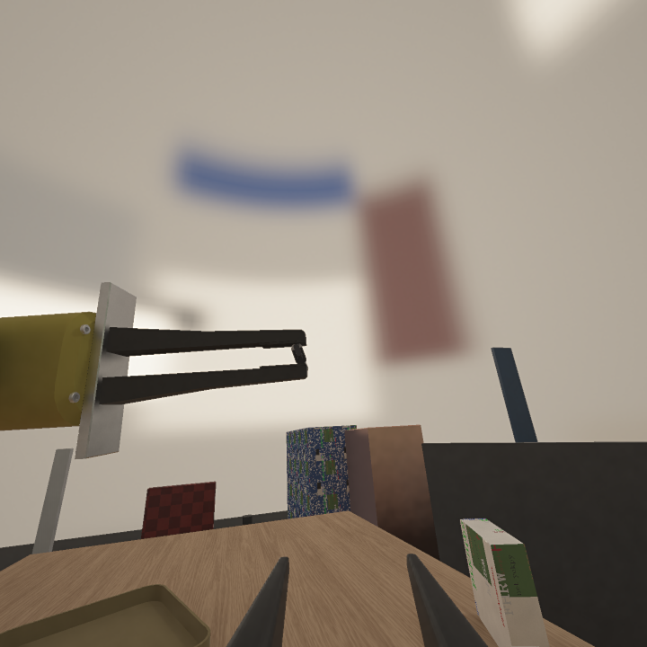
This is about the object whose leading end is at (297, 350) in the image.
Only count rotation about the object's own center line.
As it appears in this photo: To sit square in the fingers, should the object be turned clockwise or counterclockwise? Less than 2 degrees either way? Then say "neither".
clockwise

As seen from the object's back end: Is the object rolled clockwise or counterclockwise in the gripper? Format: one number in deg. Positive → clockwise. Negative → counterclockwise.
+18

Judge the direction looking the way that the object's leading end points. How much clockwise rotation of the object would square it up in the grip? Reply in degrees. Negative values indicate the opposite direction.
-18
